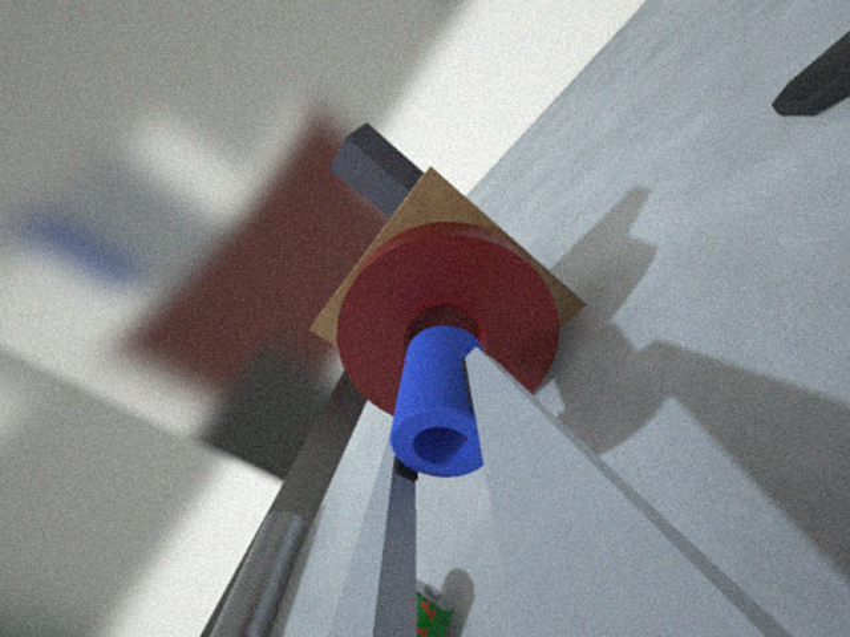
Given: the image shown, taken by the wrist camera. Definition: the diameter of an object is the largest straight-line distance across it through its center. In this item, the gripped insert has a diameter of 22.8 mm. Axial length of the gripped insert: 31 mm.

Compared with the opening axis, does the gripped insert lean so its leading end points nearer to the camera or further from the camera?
Nearer
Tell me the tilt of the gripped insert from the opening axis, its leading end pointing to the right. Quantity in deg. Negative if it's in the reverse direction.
4
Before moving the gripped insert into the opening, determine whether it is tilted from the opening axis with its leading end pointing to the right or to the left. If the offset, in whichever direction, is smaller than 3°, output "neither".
Right
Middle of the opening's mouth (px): (445, 342)
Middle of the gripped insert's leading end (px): (445, 358)
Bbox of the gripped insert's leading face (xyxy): [407, 325, 484, 387]
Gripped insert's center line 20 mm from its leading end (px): (443, 409)
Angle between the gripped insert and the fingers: 6°
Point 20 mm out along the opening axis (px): (448, 379)
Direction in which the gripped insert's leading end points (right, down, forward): [0.09, -0.50, 0.86]
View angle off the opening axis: 31°
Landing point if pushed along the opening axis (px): (443, 337)
